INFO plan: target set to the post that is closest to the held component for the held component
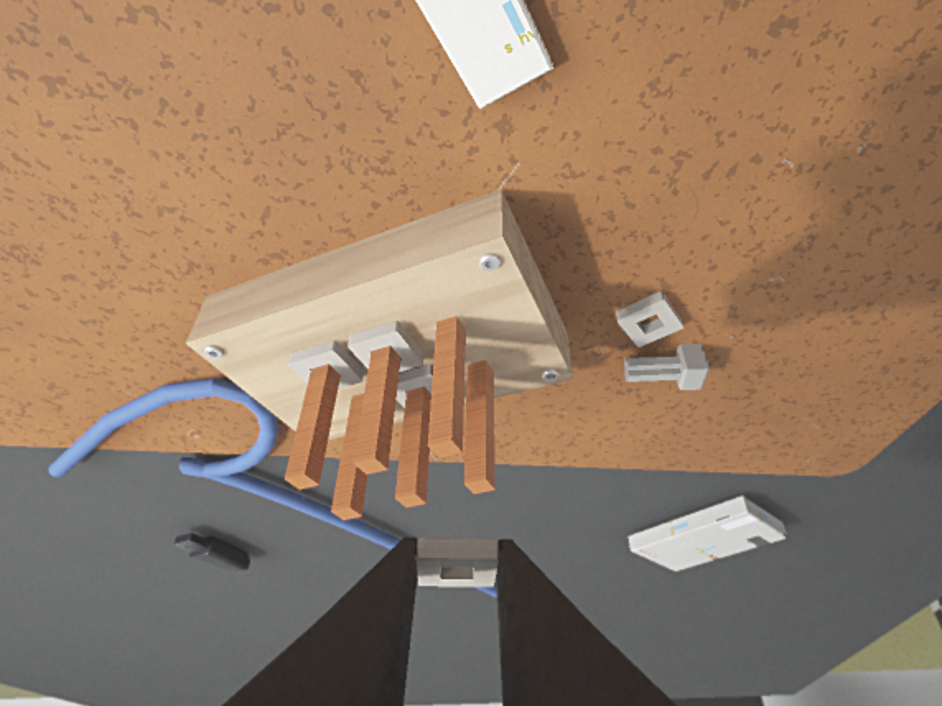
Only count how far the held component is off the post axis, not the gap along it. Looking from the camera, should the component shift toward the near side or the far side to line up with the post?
Far side
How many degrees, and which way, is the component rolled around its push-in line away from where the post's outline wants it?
26° clockwise.
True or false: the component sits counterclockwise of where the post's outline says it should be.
False.
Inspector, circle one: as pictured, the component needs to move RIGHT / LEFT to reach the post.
Left
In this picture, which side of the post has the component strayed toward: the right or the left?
It has strayed toward the right.
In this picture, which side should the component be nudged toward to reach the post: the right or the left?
It should be nudged toward the left.
